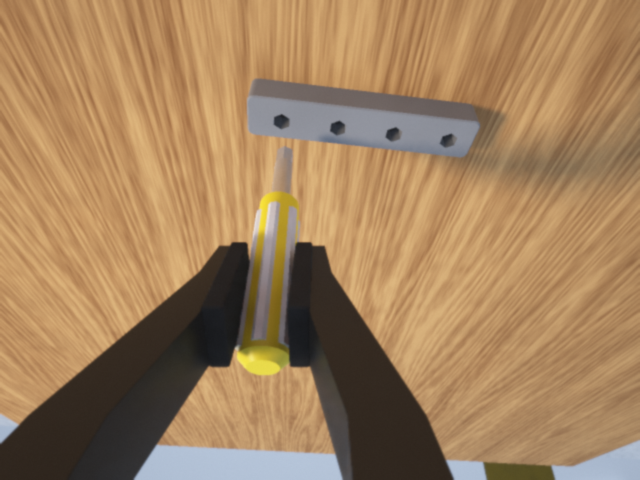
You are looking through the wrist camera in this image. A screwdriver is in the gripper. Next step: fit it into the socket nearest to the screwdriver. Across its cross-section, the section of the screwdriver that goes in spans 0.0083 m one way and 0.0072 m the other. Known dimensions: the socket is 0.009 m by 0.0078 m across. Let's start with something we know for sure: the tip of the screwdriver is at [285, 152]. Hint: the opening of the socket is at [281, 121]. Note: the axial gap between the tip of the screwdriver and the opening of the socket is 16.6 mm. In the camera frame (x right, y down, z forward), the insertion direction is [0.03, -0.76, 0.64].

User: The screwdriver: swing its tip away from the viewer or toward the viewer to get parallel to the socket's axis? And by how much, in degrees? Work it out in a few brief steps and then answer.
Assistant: Tip at [285, 152]
50 mm back along its center line: [277, 226]
If it were straight, that would be at [274, 230]
The difference has a component of 3.8 px toward the viewer
At about 1.64 px/mm, that's 3.8 / 1.64 = 2.3 mm
Its rear end leans asin(2.3 / 50) = 3° that way, so its tip points away from the viewer
Final answer: 3° toward

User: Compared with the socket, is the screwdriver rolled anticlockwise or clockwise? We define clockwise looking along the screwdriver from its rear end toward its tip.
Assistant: anticlockwise

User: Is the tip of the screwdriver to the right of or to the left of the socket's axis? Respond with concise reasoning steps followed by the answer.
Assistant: Tip at [285, 152], socket at [281, 121]
Gap along the axis ≈ 16.6 mm
Pushed straight in, it lands at [288, 132]
Its miss has a component of 7.9 px to the right
Scale that way ≈ 2.0 px/mm
Offset = 7.9 / 2.0 = 4.0 mm
Final answer: right

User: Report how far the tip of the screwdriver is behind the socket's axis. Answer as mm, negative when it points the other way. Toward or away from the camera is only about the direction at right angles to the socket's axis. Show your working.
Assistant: Tip at [285, 152], socket at [281, 121]
Gap along the axis ≈ 16.6 mm
Pushed straight in, it lands at [288, 132]
Its miss has a component of 8.9 px away from the viewer
Scale that way ≈ 1.68 px/mm
Offset = 8.9 / 1.68 = 5.3 mm
Final answer: 5.3

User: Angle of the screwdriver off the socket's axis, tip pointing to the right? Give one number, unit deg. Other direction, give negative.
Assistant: -1

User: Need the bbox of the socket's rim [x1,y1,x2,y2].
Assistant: [273, 114, 289, 129]

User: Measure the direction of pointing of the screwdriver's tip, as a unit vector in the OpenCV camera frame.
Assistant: [0.00, -0.74, 0.68]

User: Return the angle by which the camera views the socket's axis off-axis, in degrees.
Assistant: 34
